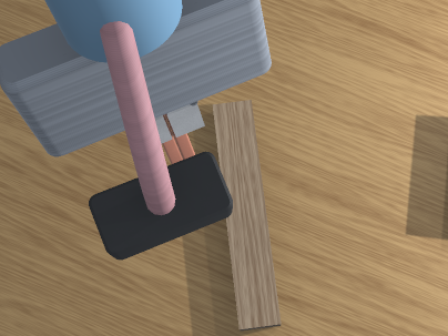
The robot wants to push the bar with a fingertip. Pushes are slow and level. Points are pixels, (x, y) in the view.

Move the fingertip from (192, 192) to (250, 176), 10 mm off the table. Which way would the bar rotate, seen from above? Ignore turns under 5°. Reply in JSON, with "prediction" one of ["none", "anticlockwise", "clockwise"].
{"prediction": "clockwise"}
